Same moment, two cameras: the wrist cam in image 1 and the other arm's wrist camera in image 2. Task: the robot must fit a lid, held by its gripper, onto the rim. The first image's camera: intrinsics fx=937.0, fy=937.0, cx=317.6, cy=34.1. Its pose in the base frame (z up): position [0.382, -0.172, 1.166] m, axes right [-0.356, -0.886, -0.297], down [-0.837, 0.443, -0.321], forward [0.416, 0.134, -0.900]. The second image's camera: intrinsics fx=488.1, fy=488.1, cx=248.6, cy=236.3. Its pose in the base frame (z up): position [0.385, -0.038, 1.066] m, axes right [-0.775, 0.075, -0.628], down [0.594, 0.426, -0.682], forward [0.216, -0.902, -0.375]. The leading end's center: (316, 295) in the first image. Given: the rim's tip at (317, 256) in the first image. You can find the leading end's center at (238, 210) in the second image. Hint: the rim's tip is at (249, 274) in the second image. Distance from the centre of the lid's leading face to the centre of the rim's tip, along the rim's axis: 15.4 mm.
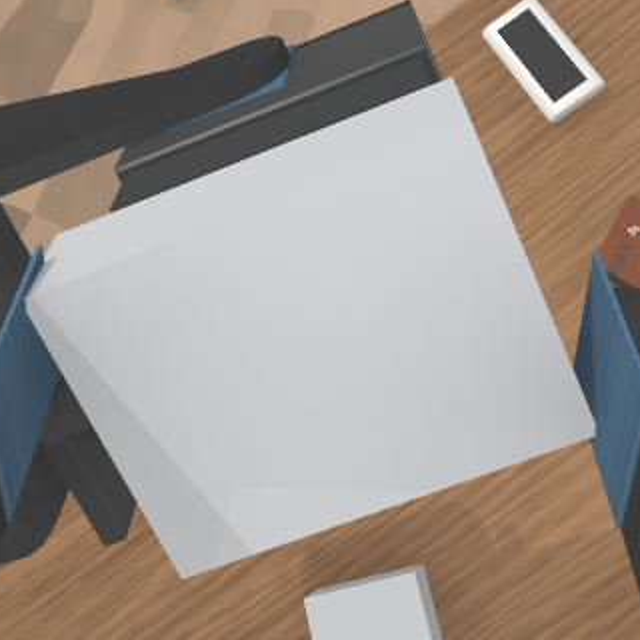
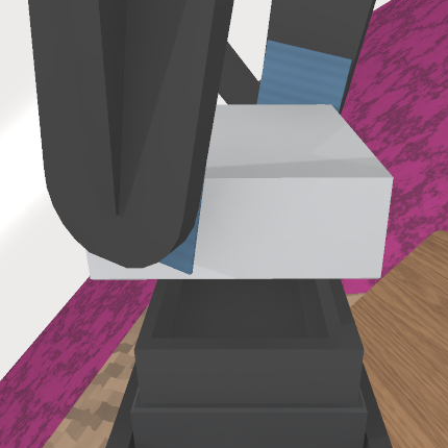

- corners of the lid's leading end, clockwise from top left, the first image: (57, 233), (452, 76), (566, 354), (198, 486)
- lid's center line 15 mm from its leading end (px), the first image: (315, 357)
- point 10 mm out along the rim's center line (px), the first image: (316, 289)
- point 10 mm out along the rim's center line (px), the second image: (249, 234)
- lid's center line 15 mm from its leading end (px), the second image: (237, 142)
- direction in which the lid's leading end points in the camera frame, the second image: [0.00, 0.91, 0.42]
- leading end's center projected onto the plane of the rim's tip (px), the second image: (239, 272)
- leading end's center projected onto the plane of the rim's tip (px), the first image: (317, 243)

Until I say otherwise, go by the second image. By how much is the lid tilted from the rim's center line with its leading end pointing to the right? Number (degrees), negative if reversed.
0.3

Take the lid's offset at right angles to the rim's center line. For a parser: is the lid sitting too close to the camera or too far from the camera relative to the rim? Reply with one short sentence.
It is too far from the camera.

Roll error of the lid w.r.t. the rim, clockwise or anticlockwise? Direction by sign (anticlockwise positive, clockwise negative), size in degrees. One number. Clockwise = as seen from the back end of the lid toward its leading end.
0.0

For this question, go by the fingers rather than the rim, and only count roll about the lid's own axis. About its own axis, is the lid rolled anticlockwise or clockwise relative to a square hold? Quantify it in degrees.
anticlockwise, 24.0°
